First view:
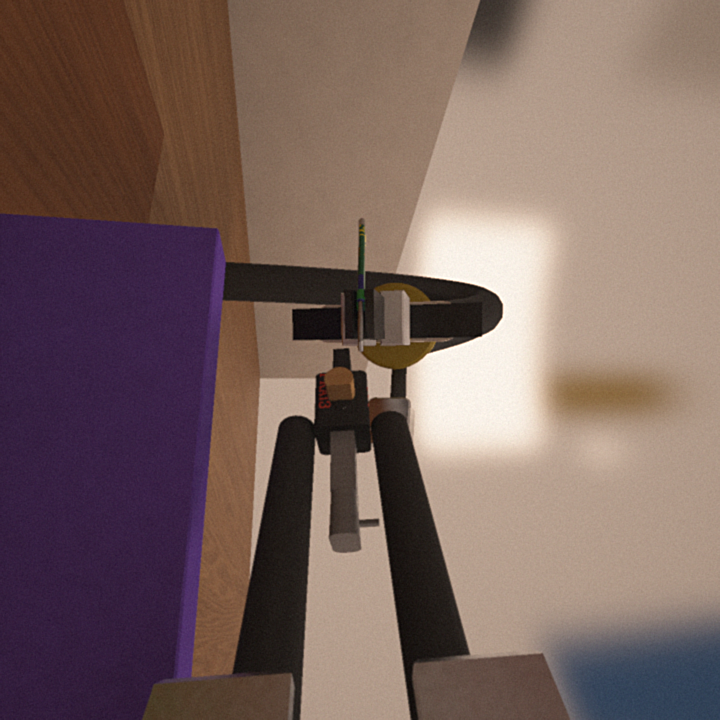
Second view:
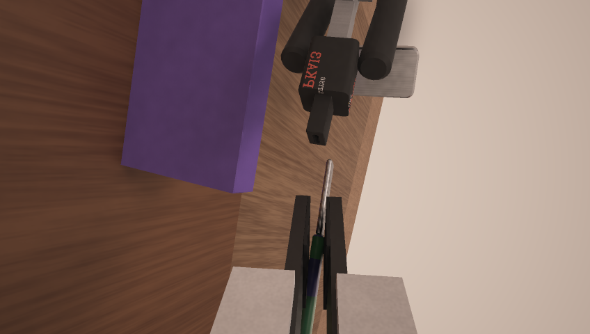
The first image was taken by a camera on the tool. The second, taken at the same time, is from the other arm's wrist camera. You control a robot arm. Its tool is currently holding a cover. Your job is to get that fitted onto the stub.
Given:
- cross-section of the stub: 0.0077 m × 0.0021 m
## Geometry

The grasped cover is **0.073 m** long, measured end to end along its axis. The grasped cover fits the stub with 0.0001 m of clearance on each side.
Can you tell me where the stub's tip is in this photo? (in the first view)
[360, 346]
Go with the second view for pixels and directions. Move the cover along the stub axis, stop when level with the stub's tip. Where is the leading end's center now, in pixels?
[312, 163]
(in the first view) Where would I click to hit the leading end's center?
[342, 358]
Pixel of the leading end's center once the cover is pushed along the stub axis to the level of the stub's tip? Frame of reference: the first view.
[343, 341]
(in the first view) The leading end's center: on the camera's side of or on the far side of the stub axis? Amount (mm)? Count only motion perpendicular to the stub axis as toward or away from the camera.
3.4 mm to the camera's side
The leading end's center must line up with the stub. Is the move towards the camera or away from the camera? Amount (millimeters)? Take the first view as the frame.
3.4 mm away
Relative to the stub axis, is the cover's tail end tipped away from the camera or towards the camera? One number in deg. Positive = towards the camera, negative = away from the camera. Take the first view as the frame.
2
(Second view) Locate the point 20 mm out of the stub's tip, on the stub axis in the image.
[338, 111]
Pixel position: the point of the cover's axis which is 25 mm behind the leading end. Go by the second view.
[329, 82]
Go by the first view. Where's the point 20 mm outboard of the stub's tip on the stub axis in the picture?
[359, 383]
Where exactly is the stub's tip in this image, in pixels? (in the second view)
[330, 162]
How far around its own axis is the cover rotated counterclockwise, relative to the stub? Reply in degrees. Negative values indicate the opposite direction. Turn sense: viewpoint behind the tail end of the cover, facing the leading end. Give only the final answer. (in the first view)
1
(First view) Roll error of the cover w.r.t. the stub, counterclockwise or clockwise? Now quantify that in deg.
1° counterclockwise
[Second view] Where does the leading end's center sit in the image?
[316, 138]
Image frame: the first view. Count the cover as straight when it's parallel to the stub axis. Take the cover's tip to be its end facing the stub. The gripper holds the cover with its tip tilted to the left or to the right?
The tip is tilted to the left.
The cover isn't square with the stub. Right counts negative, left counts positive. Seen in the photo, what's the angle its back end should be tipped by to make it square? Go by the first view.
3°
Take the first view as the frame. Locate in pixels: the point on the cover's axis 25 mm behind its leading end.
[343, 407]
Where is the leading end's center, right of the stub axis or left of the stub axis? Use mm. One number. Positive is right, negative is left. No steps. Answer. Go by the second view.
-6.6
